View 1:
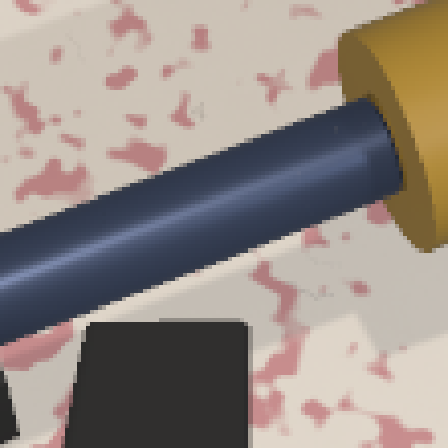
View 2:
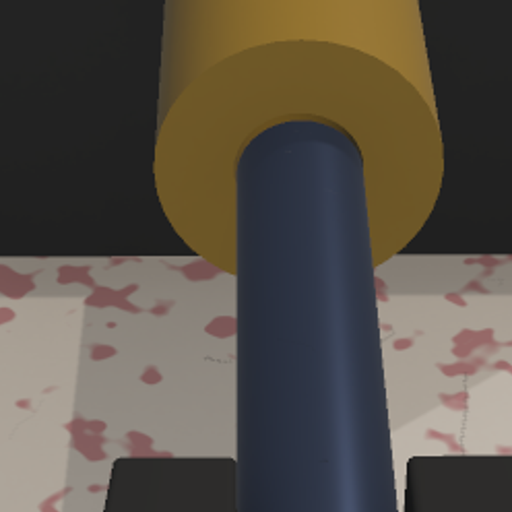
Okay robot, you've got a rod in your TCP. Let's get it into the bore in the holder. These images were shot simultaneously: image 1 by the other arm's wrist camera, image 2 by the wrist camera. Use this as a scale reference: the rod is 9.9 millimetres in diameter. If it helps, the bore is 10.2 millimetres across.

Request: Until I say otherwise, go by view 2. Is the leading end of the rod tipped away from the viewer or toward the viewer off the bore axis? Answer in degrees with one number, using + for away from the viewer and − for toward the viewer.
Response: -0.2

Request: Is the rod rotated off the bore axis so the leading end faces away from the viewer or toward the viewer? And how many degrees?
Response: Toward, 0.2°

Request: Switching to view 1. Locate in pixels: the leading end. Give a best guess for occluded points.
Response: (383, 144)

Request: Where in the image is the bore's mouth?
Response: (385, 142)

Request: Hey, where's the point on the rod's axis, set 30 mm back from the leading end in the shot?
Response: (91, 255)

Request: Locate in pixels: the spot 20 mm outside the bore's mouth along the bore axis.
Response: (192, 215)

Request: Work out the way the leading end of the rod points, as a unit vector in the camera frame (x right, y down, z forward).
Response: [0.92, -0.35, 0.18]

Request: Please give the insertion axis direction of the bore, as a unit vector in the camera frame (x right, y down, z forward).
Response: [0.92, -0.35, 0.18]

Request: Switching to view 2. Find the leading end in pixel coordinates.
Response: (299, 172)

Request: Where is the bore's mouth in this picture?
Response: (298, 169)

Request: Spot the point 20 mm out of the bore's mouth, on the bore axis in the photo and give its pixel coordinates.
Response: (306, 323)

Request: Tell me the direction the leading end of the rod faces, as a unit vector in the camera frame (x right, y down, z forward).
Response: [-0.01, -0.63, 0.78]

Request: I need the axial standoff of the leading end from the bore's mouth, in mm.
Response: 0.2 mm

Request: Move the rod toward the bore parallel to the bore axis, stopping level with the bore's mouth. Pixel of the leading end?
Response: (299, 171)

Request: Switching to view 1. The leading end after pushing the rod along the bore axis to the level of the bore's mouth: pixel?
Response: (385, 143)
